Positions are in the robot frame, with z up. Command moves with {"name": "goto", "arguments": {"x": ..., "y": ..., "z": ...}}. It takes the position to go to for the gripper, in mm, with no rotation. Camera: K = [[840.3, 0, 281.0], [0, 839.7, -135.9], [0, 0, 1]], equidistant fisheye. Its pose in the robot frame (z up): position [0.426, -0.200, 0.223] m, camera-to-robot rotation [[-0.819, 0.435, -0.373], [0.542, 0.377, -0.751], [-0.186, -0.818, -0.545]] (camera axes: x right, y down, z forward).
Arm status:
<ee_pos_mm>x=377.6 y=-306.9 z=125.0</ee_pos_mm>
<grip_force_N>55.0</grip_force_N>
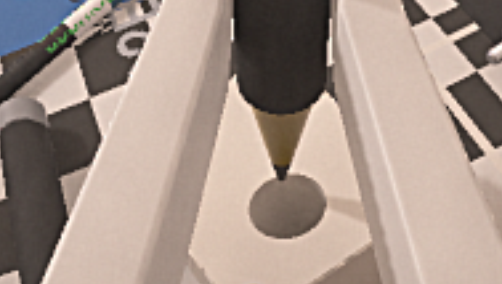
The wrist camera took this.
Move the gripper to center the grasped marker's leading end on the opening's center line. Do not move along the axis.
{"name": "goto", "arguments": {"x": 380.0, "y": -302.3, "z": 125.0}}
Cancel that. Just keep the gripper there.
{"name": "goto", "arguments": {"x": 377.6, "y": -306.9, "z": 125.0}}
